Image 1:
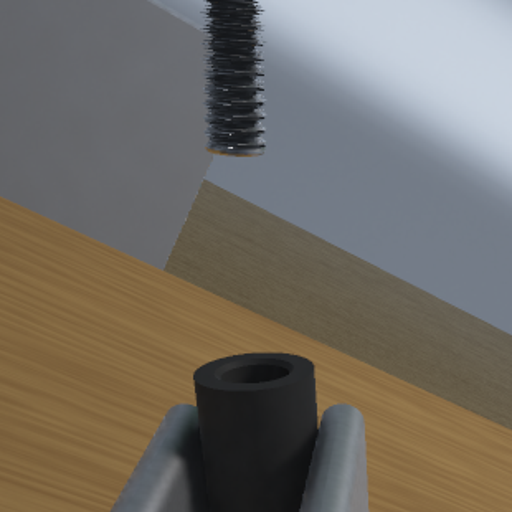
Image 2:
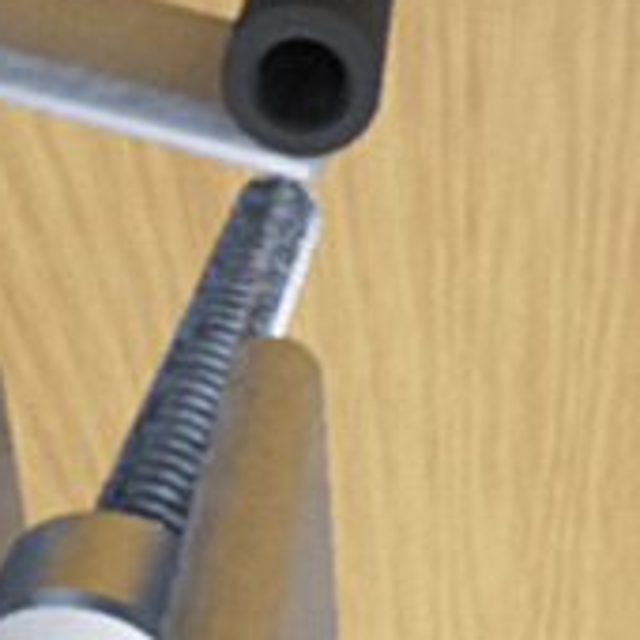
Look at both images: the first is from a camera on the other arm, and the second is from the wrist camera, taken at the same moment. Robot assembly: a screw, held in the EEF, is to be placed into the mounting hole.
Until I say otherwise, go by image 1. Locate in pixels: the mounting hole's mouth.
[254, 370]
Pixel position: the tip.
[235, 151]
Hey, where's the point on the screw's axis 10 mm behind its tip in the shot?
[233, 38]
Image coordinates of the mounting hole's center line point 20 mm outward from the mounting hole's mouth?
[236, 175]
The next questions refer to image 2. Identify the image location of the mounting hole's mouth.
[301, 83]
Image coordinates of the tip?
[279, 209]
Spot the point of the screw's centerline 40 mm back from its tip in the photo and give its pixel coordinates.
[107, 624]
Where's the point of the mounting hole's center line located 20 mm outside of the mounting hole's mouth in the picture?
[274, 193]
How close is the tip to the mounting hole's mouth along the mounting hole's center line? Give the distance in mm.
22.2 mm
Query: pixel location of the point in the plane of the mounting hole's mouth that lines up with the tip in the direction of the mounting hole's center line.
[308, 85]
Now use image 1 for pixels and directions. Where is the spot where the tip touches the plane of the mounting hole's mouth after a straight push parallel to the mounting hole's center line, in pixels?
[255, 368]
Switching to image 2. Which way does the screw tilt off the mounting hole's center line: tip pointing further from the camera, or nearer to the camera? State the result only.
nearer
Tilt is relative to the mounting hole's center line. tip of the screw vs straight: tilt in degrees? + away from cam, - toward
-6°
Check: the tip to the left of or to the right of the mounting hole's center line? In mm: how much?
right, 0.5 mm
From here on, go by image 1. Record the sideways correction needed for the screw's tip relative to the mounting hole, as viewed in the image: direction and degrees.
Right, 4°
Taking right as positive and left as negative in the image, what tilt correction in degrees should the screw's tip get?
4°
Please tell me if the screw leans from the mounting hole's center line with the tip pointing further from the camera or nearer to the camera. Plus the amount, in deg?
further, 6 degrees
